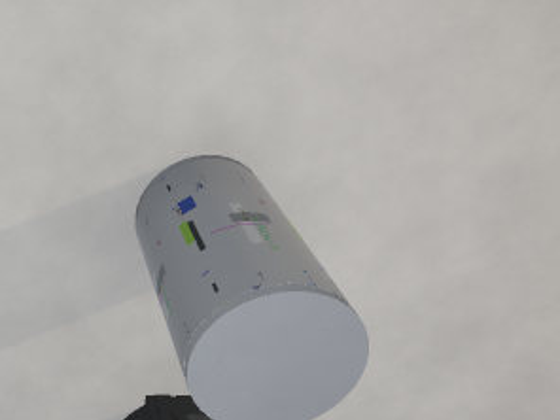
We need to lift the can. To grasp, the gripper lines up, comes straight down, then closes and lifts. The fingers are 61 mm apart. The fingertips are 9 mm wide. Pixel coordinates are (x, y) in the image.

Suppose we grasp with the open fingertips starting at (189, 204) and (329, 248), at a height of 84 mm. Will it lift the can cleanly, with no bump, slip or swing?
No.
